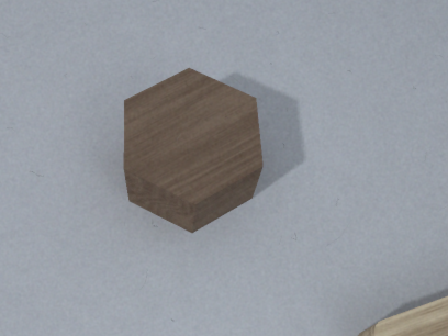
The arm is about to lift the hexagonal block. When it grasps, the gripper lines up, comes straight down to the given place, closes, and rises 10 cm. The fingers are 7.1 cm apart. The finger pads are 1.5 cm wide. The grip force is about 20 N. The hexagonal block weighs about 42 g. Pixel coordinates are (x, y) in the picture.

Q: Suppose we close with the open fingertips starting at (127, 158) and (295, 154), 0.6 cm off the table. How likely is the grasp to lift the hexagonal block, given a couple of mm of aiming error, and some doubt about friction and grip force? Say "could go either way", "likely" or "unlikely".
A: could go either way
